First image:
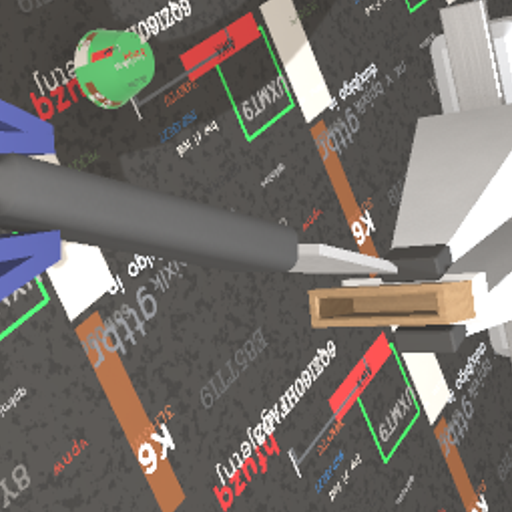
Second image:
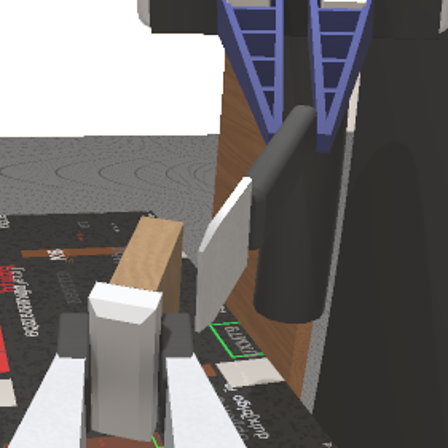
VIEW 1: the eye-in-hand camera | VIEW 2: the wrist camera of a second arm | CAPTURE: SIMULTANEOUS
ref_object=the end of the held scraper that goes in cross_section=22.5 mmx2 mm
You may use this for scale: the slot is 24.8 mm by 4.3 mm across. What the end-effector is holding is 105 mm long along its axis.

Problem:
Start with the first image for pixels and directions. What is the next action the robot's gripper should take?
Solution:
Tilt the held scraper's tail end 8 degrees down in the image and 6 degrees toward the camera, pivoting on its tip. Turn it 3 degrees counterclockwise, as seen from its tail end. Shift the held scraper 7.7 mm down in the image and 2.3 mm toward the camera. Then slide it straight in.

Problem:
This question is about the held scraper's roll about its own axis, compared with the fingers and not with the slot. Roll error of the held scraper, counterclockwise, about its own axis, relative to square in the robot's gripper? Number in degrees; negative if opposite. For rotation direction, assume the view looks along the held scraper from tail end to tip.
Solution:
1

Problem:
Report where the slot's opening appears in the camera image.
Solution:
(374, 306)

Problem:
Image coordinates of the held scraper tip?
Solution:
(355, 270)

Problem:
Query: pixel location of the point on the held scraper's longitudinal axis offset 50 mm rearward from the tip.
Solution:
(214, 239)

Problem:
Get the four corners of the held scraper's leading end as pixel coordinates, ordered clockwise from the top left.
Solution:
(315, 268), (397, 267), (397, 272), (315, 273)

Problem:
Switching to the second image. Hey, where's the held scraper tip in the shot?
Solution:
(198, 292)

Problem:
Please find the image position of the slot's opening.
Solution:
(160, 279)

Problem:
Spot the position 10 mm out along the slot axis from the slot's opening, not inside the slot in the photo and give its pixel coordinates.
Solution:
(171, 251)

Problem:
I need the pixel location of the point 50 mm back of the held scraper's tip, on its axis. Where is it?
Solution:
(262, 196)

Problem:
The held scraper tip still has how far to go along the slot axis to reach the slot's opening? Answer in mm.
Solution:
1.3 mm

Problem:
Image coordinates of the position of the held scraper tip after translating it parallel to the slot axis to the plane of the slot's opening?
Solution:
(197, 296)

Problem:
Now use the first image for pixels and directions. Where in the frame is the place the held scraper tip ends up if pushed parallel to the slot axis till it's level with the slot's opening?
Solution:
(357, 270)

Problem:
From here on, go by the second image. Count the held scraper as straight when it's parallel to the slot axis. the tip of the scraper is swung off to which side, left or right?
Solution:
left

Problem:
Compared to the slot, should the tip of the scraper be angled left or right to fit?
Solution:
Right.

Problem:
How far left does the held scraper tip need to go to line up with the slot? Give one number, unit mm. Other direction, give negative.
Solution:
8.0
